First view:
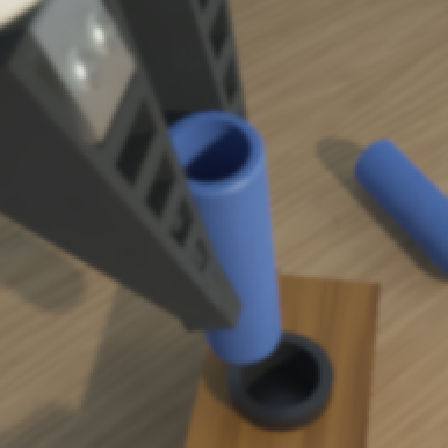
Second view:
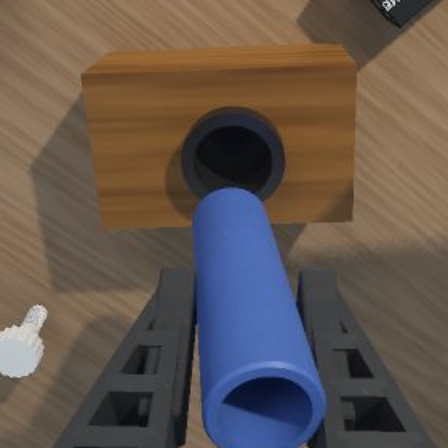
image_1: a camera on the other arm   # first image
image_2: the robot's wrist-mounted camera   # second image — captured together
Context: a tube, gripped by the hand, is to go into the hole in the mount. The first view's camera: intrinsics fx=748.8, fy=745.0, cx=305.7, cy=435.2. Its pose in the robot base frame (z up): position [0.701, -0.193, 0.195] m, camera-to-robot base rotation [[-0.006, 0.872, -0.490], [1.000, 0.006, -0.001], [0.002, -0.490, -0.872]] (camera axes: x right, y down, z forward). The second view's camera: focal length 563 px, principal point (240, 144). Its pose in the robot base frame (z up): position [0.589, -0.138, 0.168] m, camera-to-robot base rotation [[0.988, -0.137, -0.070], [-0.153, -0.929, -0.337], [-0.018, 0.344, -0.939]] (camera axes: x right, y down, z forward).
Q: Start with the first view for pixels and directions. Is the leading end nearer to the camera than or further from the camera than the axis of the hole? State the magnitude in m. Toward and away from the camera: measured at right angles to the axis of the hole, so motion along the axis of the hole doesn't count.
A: 0.003 m further
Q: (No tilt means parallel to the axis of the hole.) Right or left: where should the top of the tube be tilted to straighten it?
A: right
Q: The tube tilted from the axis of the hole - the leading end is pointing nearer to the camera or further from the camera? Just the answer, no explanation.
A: further
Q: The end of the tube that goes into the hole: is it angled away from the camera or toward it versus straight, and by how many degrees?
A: Away from the camera, 7°
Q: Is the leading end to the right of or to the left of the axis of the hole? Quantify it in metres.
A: 0.010 m left
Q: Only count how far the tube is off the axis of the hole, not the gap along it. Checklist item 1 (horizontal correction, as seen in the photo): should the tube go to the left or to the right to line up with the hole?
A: Right
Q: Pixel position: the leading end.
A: (243, 330)
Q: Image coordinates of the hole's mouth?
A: (280, 374)
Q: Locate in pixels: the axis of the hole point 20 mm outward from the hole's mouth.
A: (278, 333)
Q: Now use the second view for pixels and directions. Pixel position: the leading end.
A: (229, 222)
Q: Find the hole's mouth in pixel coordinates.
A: (233, 163)
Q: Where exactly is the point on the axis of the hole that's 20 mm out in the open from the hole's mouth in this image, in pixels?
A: (230, 190)
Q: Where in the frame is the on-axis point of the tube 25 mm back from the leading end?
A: (238, 271)
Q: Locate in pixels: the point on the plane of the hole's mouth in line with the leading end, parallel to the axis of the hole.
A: (232, 193)
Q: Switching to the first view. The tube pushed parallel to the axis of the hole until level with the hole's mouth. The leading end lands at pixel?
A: (247, 368)
